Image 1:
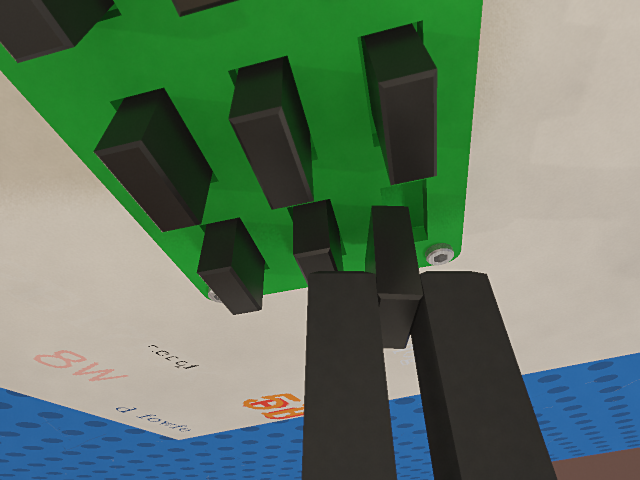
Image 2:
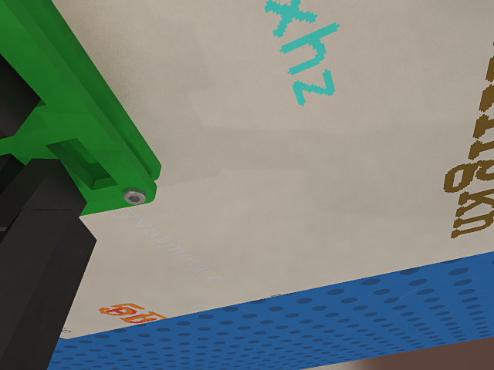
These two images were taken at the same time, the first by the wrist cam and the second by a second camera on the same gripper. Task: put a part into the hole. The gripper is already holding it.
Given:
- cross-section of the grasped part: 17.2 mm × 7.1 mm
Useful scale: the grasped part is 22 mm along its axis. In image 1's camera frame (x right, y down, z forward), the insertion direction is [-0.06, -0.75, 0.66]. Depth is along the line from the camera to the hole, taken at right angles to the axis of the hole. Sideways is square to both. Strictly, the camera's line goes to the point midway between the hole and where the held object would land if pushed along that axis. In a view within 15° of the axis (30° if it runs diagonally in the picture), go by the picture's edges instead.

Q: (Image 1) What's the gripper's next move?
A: Swing the part's tail end 4.7° to the right and 4.6° further from the camera, pivoting on its leading end. Turn it 12.7° anticlockwise, as seen from its tail end. Shift the part 5 mm to the right. Then slide it straight in.
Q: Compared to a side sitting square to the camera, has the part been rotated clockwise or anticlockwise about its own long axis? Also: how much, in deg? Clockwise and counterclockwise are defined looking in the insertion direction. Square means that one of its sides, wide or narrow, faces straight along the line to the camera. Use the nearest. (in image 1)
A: Clockwise, 10.3°
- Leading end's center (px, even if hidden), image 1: [384, 234]
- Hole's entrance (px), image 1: [405, 216]
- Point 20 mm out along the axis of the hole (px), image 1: [428, 295]
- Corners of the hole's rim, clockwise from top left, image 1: [380, 188], [426, 178], [427, 239], [388, 246]
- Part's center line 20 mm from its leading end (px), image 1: [392, 316]
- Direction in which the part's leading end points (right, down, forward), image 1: [0.05, -0.71, 0.70]
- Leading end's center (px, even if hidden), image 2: [62, 180]
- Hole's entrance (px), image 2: [84, 166]
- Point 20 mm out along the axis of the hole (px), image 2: [57, 227]
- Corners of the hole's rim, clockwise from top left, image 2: [44, 145], [76, 137], [118, 184], [91, 190]
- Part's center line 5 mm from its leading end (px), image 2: [53, 194]
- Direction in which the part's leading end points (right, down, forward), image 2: [0.05, -0.71, 0.70]
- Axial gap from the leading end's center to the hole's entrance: 4 mm
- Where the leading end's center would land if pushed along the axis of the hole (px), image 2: [68, 170]
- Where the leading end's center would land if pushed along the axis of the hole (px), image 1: [381, 220]
